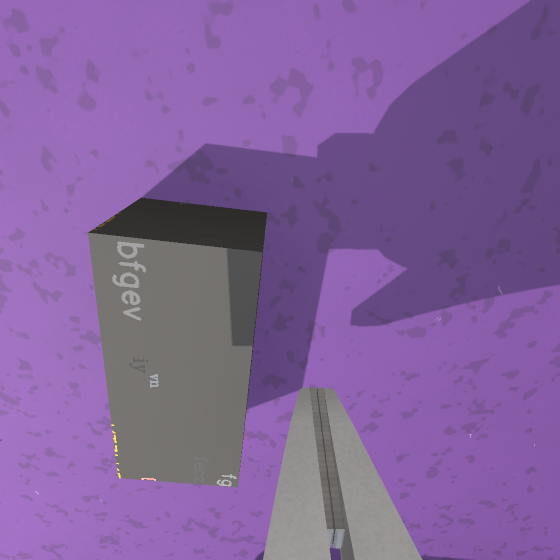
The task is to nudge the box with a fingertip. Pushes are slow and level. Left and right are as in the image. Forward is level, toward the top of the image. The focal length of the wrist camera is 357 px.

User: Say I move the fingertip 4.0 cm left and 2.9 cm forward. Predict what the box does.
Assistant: It slides, and turns counterclockwise by about 40° (seen from above).

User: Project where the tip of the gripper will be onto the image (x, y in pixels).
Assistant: (141, 294)

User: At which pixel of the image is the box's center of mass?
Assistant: (191, 347)

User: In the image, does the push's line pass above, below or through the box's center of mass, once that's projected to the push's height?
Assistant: Above it

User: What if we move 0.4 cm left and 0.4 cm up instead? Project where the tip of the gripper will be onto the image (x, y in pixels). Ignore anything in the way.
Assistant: (302, 405)

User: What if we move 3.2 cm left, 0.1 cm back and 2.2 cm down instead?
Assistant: (207, 344)

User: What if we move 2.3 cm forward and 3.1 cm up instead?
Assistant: (341, 430)

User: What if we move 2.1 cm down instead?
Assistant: (310, 345)
